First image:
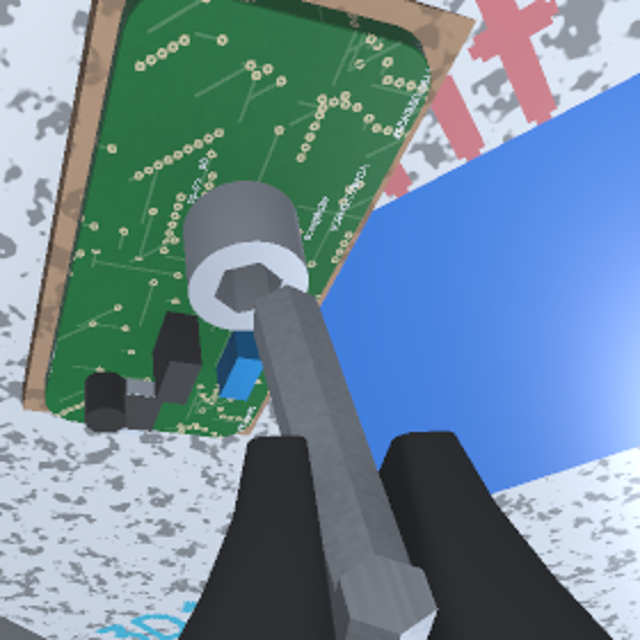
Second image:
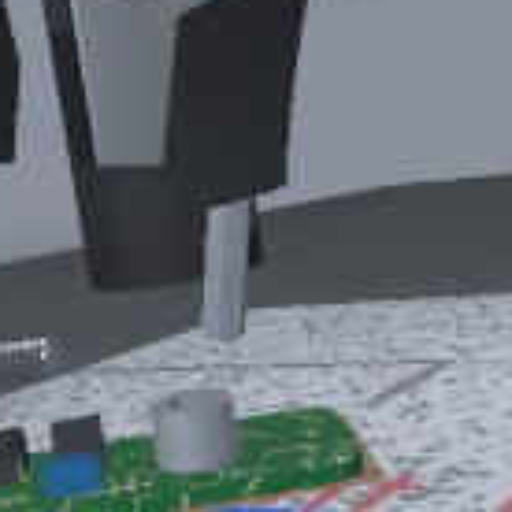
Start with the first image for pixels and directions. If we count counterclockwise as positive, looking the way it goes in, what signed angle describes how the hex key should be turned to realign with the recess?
-15°
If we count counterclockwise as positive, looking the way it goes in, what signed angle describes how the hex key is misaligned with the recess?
15°
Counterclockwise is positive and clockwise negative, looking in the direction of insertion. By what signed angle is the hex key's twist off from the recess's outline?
+15°
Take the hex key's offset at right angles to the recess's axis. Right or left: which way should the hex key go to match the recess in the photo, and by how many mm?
Left, 3 mm
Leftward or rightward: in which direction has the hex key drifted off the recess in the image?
Rightward
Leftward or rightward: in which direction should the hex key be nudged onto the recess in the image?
Leftward
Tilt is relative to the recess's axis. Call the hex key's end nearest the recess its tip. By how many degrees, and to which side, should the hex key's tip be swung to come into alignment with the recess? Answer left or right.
5 degrees, right
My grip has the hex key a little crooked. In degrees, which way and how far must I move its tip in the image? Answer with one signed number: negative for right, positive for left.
-5°
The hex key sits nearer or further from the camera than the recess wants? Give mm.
Nearer, 5 mm.
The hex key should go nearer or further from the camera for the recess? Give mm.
Further, 5 mm.
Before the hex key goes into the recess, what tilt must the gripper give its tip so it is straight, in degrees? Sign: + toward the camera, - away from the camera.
+10°
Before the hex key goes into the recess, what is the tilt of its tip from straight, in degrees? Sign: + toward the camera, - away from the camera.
-10°
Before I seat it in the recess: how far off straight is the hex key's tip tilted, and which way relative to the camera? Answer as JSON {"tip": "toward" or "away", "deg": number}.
{"tip": "away", "deg": 10}
